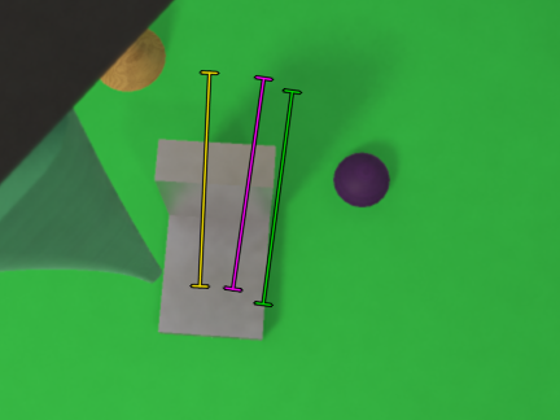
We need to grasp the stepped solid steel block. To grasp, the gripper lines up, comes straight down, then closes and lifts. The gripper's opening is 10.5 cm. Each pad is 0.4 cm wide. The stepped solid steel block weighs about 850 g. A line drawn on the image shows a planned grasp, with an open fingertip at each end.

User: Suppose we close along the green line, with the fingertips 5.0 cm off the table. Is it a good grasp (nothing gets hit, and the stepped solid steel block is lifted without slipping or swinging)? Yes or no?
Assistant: No
